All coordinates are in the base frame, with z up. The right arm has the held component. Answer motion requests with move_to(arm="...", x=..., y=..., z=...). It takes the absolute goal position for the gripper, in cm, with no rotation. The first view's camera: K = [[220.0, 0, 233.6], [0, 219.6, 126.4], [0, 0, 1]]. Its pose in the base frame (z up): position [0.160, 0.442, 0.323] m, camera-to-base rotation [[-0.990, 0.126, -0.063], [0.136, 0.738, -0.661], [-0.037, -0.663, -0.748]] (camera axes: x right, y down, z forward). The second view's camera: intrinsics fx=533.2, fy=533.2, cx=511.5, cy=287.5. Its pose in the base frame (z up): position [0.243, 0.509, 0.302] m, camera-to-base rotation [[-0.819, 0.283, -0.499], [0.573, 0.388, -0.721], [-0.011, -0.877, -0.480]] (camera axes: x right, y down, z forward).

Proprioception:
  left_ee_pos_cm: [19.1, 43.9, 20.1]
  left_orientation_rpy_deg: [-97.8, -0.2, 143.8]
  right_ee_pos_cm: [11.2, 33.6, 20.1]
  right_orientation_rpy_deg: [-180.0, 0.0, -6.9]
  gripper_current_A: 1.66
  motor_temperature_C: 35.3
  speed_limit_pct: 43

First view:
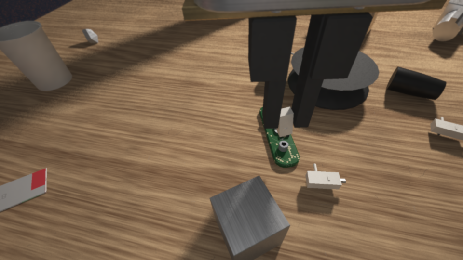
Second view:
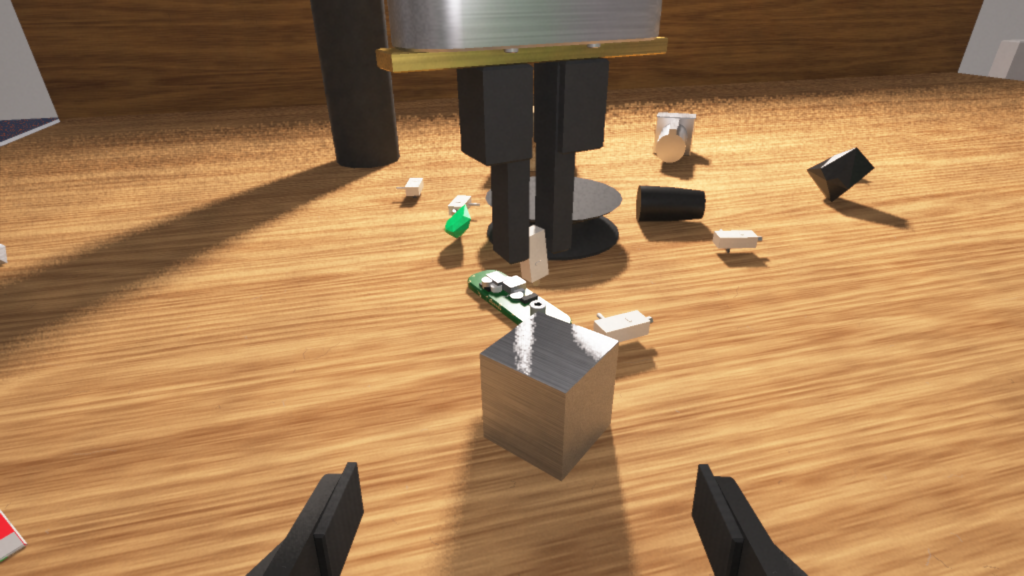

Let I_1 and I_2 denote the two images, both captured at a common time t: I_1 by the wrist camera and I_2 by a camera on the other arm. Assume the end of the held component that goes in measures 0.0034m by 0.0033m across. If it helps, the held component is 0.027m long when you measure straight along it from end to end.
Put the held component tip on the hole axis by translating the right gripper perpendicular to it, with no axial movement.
move_to(arm="right", x=11.1, y=33.6, z=20.1)
